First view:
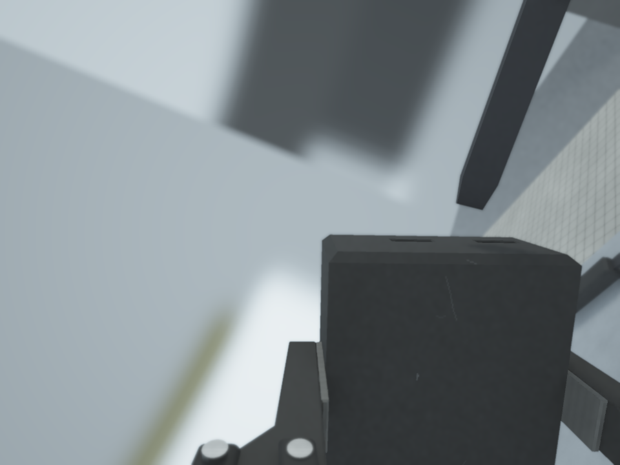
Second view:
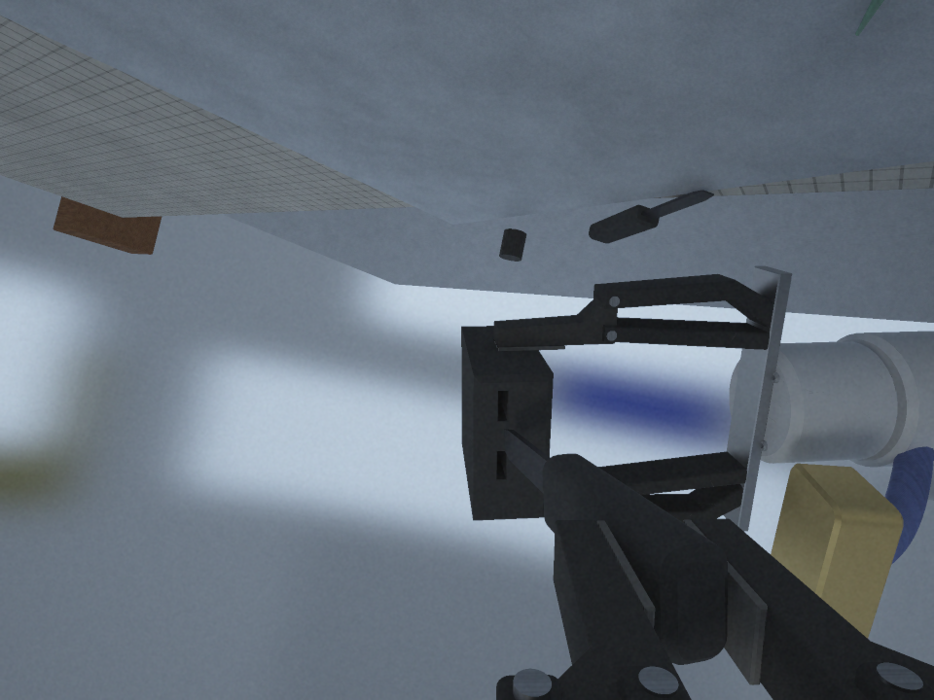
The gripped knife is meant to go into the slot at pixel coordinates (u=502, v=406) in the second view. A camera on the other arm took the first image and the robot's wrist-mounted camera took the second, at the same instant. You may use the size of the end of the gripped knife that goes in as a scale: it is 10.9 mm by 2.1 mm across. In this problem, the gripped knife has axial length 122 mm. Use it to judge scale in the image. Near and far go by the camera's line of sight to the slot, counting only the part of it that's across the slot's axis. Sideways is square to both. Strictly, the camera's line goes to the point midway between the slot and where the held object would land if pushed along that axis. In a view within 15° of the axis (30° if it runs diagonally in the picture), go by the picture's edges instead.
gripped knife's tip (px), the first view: [469, 206]
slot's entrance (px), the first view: [496, 241]
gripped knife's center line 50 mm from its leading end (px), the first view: [537, 24]
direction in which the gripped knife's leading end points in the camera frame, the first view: [-0.24, 0.93, 0.28]
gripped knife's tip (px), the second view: [505, 440]
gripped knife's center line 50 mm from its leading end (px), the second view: [552, 480]
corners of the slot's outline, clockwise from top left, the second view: [498, 391], [508, 391], [507, 421], [497, 421]
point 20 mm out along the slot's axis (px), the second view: [510, 428]
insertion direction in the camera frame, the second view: [-0.07, -0.30, 0.95]
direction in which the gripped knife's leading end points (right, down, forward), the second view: [-0.20, -0.08, 0.98]
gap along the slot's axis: 10 mm
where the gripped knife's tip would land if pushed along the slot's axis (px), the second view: [502, 428]
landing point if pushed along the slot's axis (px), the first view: [466, 241]
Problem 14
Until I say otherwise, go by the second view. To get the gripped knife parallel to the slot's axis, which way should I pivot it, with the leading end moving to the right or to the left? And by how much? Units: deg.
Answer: right, 11°
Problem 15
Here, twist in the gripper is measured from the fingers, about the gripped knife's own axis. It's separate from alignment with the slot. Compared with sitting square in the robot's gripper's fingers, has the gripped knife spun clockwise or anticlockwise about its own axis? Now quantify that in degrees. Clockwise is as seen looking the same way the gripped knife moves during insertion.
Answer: anticlockwise, 3°
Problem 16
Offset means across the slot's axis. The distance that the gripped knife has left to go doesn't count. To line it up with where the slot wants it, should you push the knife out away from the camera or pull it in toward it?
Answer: Pull in
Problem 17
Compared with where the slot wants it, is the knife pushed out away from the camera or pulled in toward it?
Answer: Pushed out
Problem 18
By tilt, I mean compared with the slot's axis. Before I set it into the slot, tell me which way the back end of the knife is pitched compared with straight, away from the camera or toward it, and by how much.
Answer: Toward the camera by 10°
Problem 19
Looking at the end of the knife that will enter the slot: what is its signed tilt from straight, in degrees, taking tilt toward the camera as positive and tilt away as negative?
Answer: -10°
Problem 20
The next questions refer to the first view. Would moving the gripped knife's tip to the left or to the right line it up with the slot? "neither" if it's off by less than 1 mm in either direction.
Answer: right
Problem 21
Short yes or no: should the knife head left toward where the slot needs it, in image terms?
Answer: No
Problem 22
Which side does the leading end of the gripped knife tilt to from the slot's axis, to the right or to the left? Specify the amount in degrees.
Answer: left, 15°
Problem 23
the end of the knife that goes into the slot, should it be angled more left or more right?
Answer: right
